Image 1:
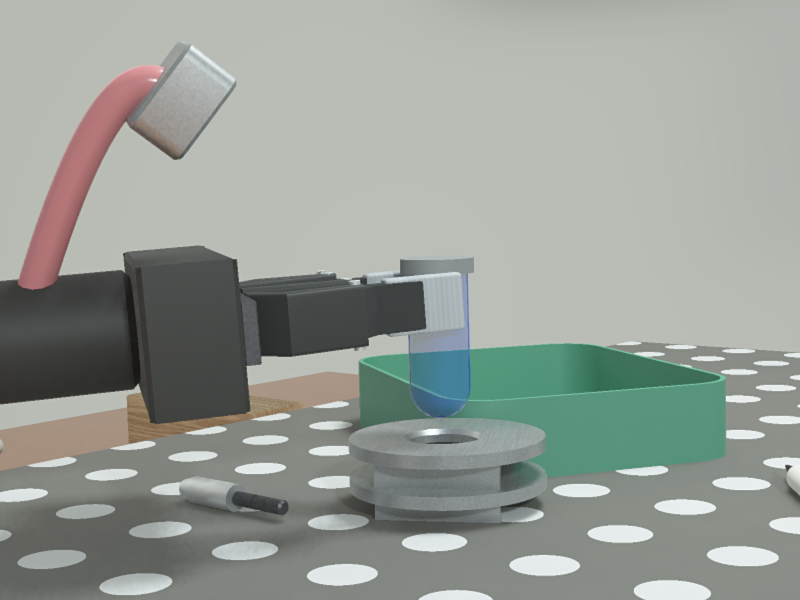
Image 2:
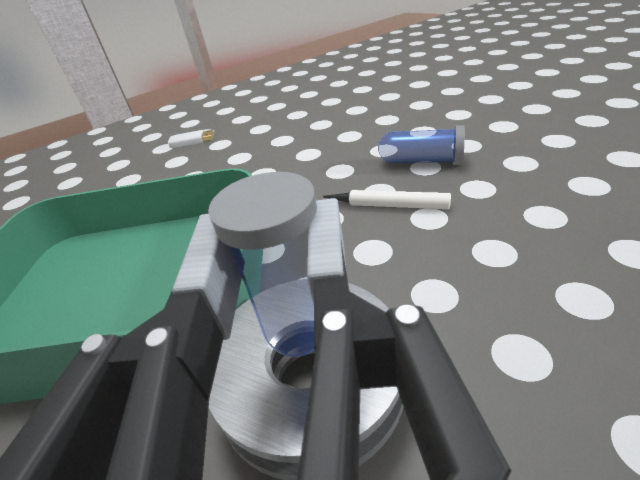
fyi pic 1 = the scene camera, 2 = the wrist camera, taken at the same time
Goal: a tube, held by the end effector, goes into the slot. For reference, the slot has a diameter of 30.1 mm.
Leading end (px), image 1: [440, 416]
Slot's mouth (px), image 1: [443, 436]
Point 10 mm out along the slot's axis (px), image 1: [442, 413]
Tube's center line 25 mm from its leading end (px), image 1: [439, 358]
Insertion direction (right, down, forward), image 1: [0.03, 1.00, 0.09]
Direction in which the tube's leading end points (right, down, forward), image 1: [0.03, 1.00, 0.09]
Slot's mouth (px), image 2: [304, 352]
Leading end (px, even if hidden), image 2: [300, 341]
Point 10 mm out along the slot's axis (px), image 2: [300, 337]
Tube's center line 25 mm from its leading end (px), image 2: [289, 299]
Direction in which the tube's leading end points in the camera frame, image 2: [0.15, 0.78, 0.61]
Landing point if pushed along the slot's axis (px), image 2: [304, 354]
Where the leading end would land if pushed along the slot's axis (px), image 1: [441, 436]
